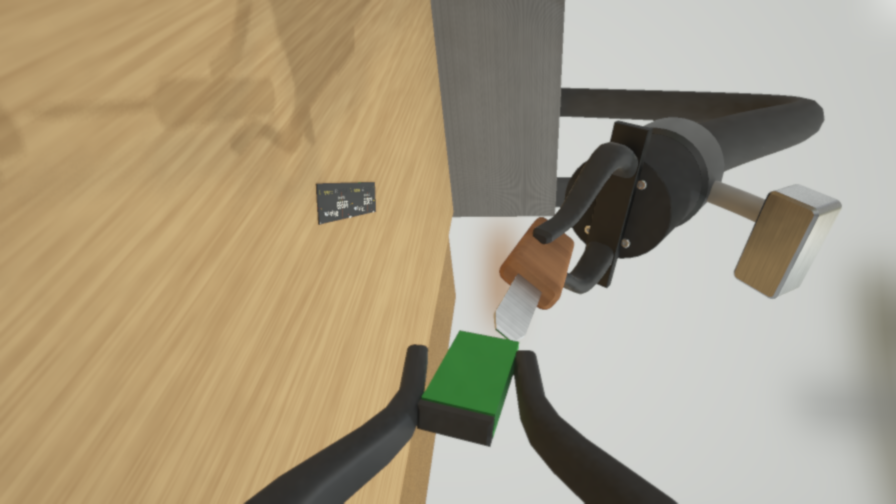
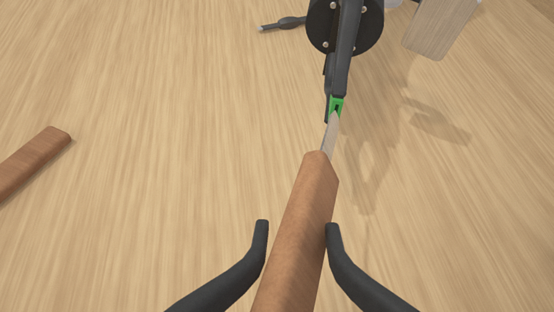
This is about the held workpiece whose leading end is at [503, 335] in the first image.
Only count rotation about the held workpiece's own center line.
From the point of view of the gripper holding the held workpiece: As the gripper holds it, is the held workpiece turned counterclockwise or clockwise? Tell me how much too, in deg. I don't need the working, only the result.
28° counterclockwise
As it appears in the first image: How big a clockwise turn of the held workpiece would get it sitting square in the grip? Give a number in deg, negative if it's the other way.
-28
